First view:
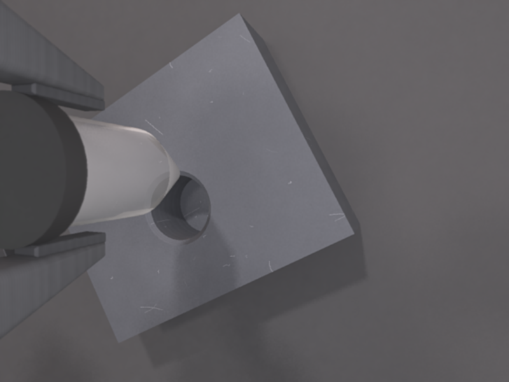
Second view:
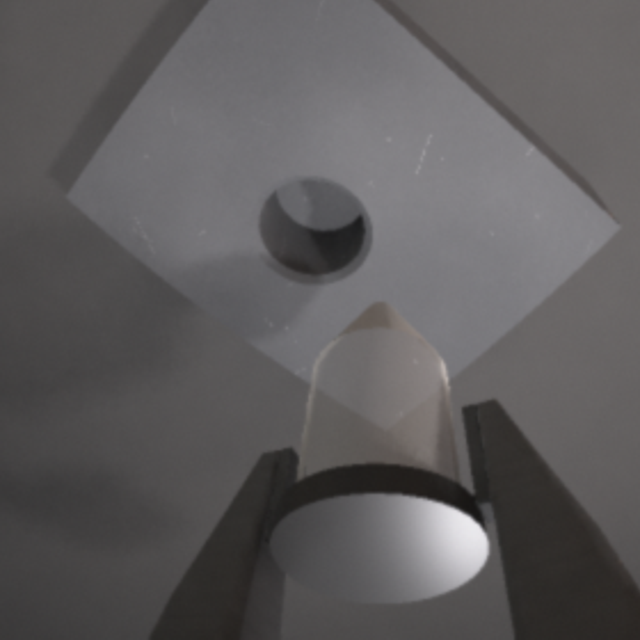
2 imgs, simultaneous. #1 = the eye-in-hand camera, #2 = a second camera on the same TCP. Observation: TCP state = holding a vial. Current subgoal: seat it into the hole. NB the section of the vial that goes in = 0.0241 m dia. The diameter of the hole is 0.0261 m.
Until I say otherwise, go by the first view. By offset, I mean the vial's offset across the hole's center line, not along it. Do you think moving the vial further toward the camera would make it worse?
Yes

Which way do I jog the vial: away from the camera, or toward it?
away

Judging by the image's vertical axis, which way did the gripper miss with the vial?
Up
